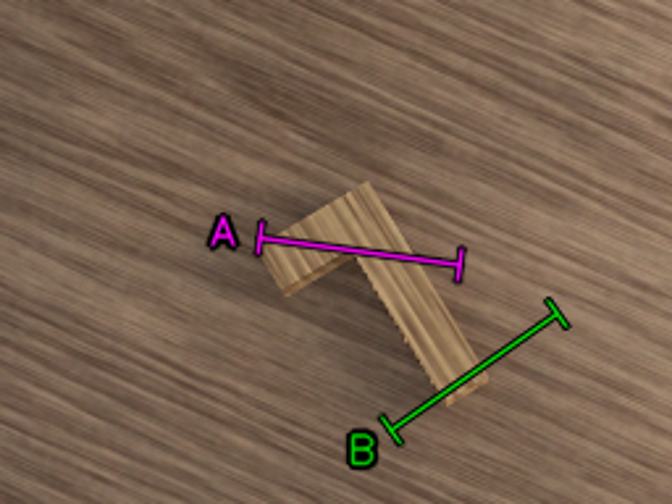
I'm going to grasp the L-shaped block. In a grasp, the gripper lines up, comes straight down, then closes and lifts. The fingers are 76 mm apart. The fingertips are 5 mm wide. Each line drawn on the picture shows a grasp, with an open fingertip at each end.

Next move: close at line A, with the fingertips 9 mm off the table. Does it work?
No
